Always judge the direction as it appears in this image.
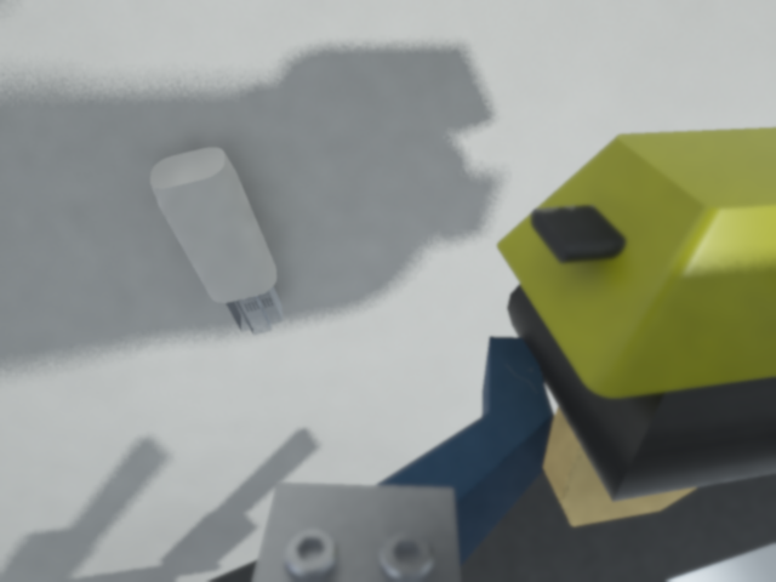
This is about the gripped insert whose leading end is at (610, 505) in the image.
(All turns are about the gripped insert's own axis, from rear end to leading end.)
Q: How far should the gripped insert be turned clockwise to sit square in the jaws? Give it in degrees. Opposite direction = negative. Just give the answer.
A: 13.5
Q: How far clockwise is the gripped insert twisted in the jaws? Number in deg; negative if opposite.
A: -13.5
